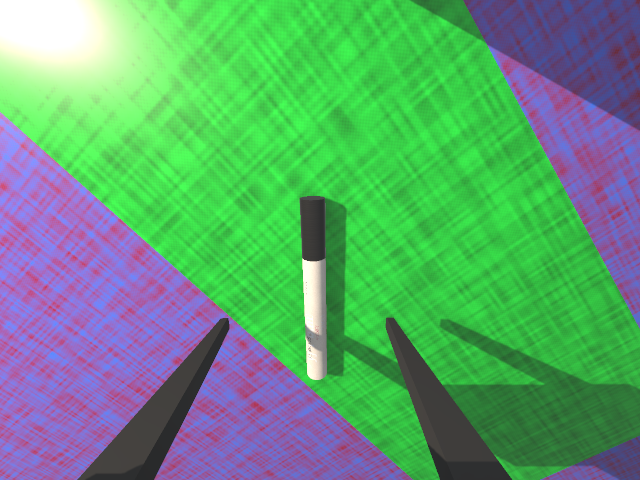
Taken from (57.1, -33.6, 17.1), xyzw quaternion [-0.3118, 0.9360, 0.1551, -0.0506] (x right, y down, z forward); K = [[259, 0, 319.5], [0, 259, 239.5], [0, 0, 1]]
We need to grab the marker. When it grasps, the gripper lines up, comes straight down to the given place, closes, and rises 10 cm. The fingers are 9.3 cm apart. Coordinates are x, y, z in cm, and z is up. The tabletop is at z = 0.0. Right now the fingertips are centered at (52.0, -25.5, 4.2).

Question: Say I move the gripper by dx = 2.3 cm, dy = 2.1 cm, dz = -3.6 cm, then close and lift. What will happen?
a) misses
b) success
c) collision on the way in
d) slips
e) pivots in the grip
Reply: b
